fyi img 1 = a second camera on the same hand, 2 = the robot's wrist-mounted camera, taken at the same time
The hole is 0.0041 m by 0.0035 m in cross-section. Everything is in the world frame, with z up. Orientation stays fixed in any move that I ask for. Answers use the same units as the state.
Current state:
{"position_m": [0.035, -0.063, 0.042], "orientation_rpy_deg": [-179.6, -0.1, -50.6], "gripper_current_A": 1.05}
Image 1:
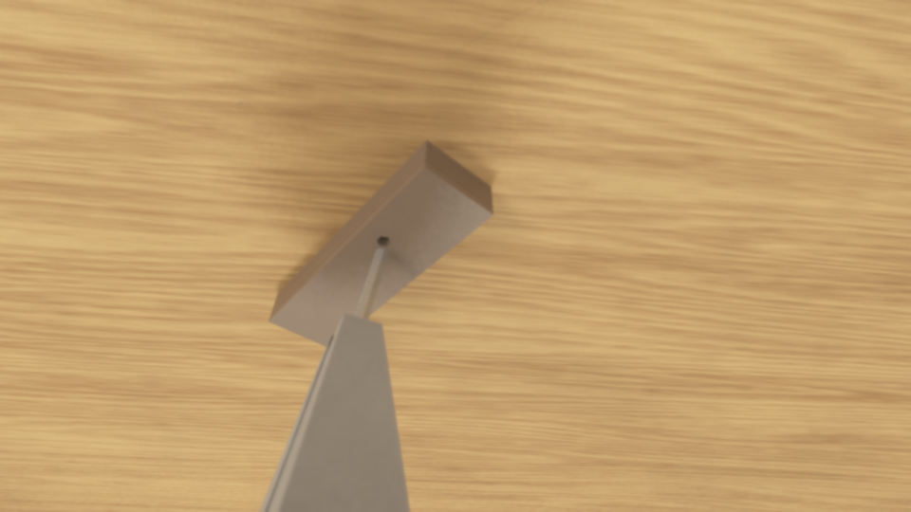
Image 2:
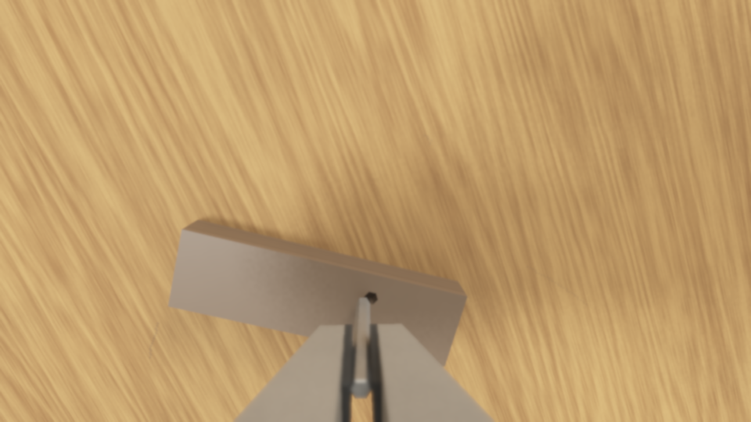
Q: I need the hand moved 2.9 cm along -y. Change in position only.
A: [0.000, -0.029, 0.000]
